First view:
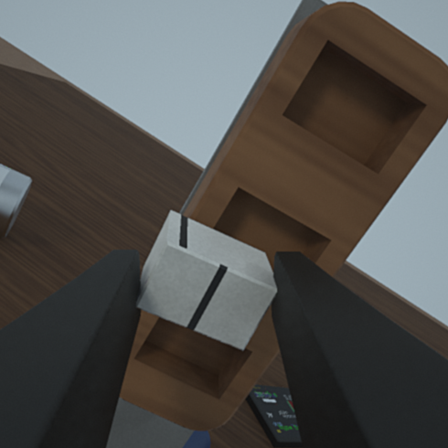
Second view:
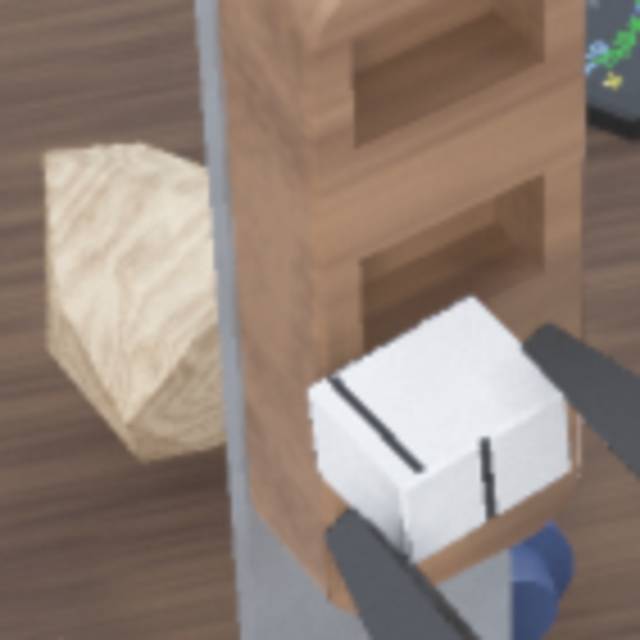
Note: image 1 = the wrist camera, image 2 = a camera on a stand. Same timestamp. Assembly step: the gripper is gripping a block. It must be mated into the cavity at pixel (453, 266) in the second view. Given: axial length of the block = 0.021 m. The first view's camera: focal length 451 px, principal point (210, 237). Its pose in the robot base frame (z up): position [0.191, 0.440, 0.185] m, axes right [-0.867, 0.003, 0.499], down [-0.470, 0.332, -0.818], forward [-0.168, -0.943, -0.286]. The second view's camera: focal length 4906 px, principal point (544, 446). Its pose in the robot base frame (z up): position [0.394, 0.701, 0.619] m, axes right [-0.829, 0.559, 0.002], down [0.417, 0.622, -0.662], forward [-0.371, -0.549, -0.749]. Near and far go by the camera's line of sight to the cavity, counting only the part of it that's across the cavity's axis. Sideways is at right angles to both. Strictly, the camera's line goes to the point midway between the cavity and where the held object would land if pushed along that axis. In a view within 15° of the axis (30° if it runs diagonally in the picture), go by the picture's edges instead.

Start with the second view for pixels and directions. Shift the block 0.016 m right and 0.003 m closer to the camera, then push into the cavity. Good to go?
No. Tilt the block's back end 2 degrees left, pivoting on its leading end. Twist it 4 degrees clockwise, as seen from its back end. Then make that move, and slide it straight in.
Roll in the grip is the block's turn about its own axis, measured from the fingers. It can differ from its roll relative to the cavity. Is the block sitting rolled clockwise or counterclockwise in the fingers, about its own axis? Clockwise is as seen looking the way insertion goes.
Clockwise
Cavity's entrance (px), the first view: (266, 244)
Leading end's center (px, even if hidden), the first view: (204, 258)
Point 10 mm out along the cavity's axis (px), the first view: (271, 258)
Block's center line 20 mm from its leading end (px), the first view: (206, 296)
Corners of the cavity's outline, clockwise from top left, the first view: (238, 186), (331, 240), (291, 297), (200, 248)
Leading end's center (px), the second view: (392, 381)
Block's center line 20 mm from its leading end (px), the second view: (482, 473)
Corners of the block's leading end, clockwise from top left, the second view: (309, 389), (465, 297), (472, 373), (319, 463)
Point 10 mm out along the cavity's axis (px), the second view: (496, 312)
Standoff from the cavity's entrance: 0.005 m
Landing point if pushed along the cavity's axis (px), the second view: (371, 357)
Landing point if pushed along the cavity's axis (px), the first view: (204, 251)
